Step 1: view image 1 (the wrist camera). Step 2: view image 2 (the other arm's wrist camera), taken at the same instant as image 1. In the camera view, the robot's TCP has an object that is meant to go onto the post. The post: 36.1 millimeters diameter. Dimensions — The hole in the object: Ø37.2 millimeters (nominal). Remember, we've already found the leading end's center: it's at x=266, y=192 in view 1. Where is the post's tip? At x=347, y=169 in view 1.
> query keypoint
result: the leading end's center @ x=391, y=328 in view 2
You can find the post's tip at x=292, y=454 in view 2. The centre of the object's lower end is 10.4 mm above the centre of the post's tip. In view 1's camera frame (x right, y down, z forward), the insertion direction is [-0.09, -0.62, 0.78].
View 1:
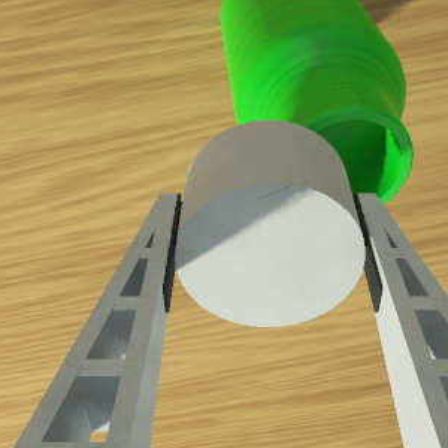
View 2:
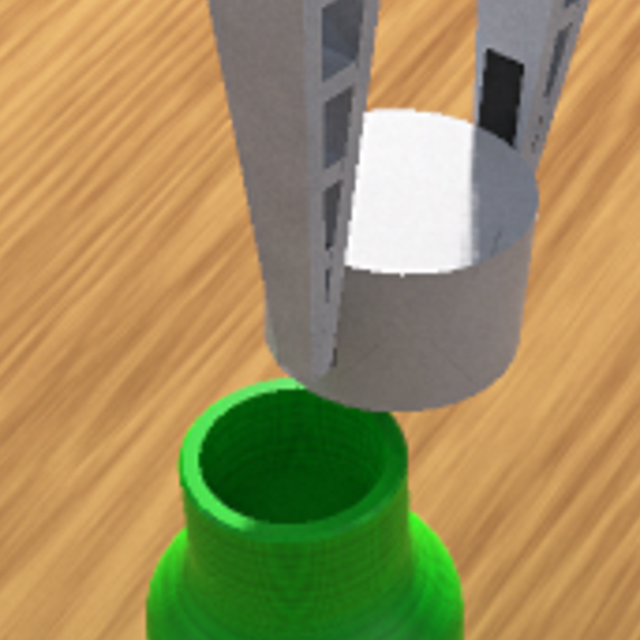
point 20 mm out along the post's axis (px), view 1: x=366, y=214
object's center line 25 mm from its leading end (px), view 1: x=269, y=258
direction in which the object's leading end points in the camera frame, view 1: [0.00, -0.61, 0.80]
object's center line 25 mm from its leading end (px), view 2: x=401, y=195
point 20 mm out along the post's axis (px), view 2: x=285, y=360
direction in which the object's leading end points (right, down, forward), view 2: [-0.01, 0.65, 0.76]
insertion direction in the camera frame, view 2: [0.07, 0.61, 0.79]
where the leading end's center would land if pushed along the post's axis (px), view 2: x=392, y=376
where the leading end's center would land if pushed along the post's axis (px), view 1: x=261, y=169
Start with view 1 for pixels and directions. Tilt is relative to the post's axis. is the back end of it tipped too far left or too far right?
left
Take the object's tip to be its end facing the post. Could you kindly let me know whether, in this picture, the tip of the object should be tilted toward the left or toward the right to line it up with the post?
The tip should be tilted toward the left.
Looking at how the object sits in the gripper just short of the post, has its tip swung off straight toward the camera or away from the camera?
Its tip has swung 3° away from the camera.
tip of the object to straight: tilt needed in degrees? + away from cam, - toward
-3°
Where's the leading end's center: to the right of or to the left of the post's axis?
left
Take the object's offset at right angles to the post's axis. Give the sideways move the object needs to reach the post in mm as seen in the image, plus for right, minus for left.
+21.5 mm
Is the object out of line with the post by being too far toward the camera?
Yes
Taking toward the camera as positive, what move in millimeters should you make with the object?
-8.2 mm
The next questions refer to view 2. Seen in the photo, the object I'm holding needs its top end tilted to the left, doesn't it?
Yes
